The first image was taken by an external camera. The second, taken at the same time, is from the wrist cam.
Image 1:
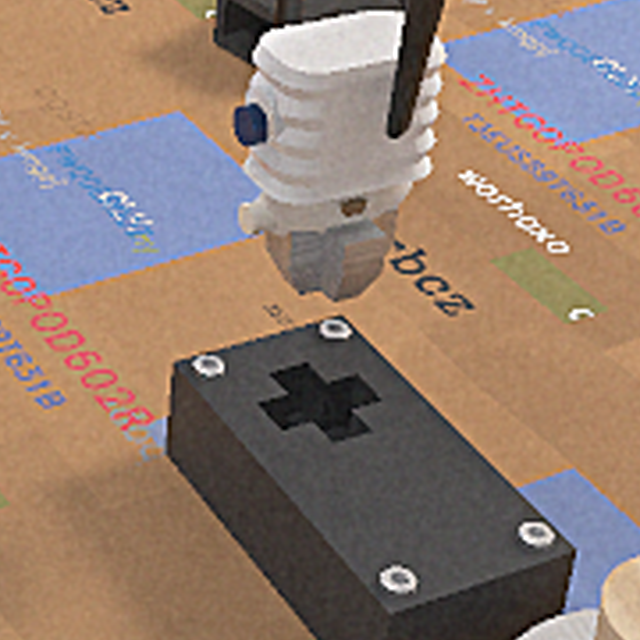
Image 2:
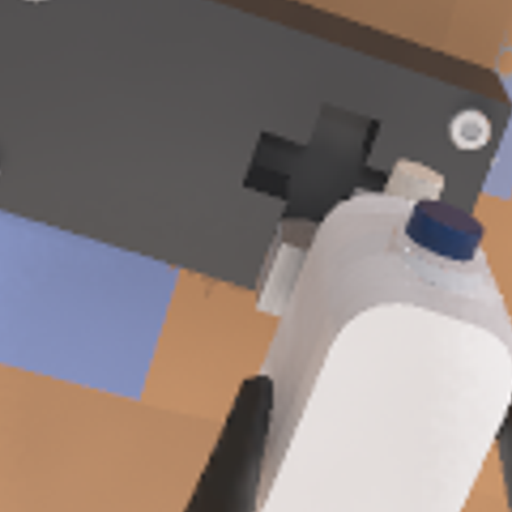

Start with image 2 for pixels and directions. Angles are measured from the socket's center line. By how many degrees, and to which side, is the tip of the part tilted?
2° to the left
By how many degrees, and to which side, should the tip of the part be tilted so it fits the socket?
2° to the right
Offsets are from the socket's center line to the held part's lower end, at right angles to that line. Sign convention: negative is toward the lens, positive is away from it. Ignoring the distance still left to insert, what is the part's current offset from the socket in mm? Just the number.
1.7
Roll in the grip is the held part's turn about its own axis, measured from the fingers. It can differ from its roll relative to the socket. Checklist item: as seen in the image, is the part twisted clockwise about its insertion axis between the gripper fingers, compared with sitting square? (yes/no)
Yes
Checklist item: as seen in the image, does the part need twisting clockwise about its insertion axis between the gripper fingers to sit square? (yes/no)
No
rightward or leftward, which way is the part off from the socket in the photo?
rightward
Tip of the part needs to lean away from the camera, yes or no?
Yes
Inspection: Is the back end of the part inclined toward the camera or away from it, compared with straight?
The back end is inclined 2° away from the camera.
